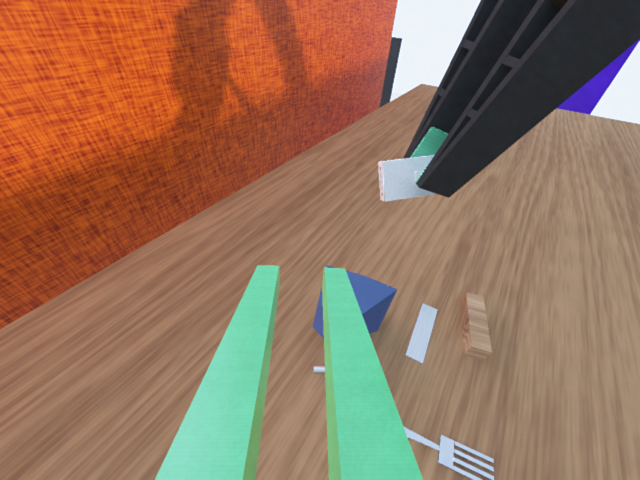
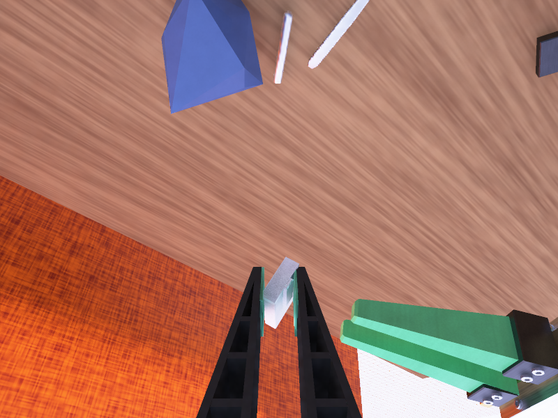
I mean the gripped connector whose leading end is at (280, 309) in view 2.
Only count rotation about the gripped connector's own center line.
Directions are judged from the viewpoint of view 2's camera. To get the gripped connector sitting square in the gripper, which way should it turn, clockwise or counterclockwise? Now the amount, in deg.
30.6 deg counterclockwise
